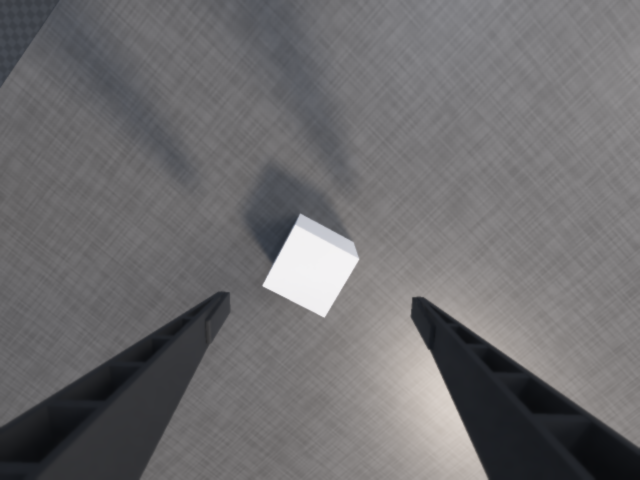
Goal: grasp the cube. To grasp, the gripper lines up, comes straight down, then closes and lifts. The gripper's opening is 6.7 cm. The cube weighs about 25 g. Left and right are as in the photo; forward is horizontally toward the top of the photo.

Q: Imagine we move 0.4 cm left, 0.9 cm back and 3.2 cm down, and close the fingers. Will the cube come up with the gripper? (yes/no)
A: no

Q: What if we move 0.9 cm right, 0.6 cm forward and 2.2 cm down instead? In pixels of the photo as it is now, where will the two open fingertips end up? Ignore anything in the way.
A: (262, 269) and (420, 273)

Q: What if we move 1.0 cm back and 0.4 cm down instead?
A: (236, 321) and (408, 326)

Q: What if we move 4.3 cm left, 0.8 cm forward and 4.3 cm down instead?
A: (164, 251) and (301, 254)

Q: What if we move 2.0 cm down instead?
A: (242, 283) and (400, 287)

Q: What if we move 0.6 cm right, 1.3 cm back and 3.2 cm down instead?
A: (263, 301) and (406, 305)

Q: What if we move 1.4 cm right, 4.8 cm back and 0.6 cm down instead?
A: (274, 404) and (434, 408)
